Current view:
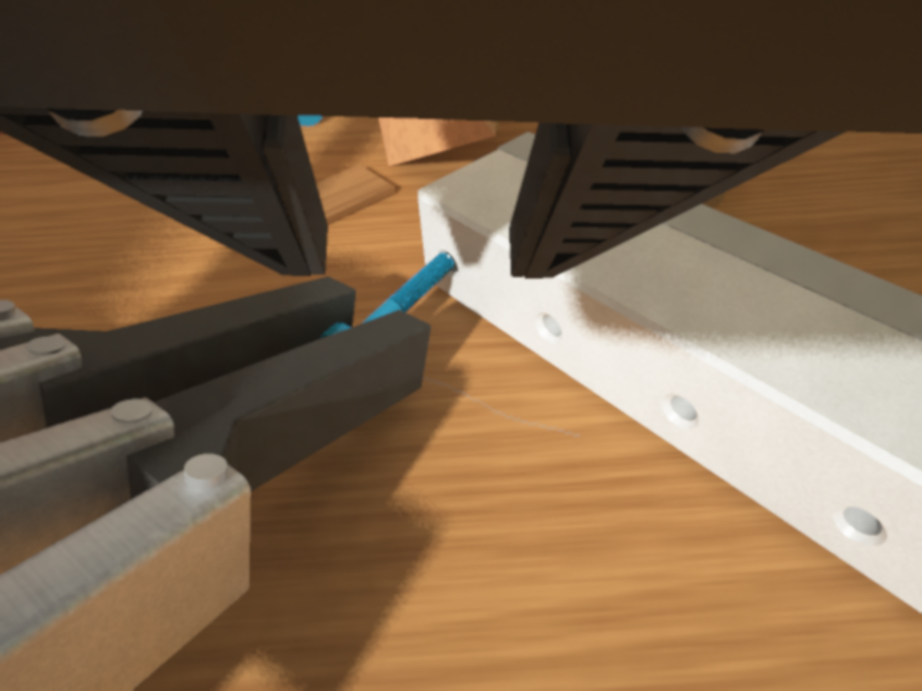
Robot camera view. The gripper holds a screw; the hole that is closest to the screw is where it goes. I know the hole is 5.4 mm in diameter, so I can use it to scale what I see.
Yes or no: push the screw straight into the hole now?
No. Tilt the screw's rear end 10° up in the image and 6° farther from the camera, pivoting on its tip. Move the screw 1 mm down in the image and 1 mm farther from the camera. Then guide it straight in.
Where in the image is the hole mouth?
(448, 264)
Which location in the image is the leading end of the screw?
(446, 260)
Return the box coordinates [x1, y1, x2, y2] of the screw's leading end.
[437, 251, 454, 269]
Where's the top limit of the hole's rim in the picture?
(442, 254)
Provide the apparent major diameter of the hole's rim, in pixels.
23
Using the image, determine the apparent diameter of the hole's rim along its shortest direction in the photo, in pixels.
11
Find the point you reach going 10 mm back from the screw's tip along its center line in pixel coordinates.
(419, 285)
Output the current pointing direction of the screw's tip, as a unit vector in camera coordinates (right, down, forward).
[0.59, -0.62, 0.51]
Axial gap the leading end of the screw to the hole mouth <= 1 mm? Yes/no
yes
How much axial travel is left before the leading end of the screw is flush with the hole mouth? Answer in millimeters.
1 mm
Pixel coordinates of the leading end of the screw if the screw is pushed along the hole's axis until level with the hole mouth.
(448, 259)
